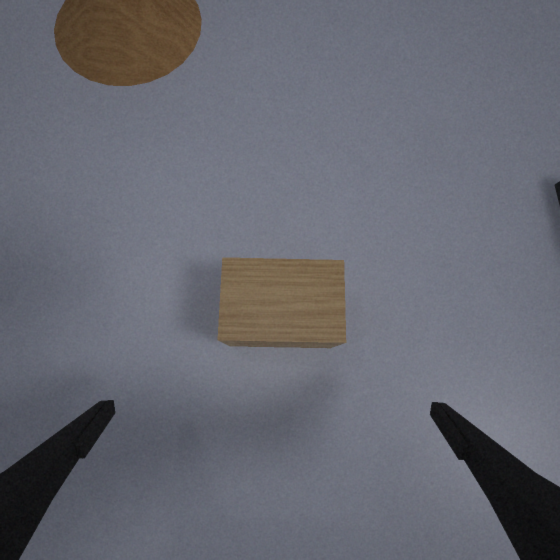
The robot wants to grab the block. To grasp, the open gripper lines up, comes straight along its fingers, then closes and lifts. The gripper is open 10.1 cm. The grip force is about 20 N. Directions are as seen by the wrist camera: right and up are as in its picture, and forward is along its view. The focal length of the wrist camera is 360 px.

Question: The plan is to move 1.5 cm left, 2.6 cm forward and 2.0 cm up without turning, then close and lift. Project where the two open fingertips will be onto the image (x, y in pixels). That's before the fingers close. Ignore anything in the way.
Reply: (106, 331) and (363, 333)

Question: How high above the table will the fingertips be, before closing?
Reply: 2.2 cm

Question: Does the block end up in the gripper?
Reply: No.

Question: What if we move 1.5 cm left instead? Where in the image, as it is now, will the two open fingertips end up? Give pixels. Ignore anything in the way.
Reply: (68, 406) and (383, 407)

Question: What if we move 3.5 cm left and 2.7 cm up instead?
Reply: (6, 319) and (322, 322)

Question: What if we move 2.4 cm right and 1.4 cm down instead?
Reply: (189, 449) and (503, 450)

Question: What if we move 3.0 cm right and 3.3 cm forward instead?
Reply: (226, 377) and (469, 379)
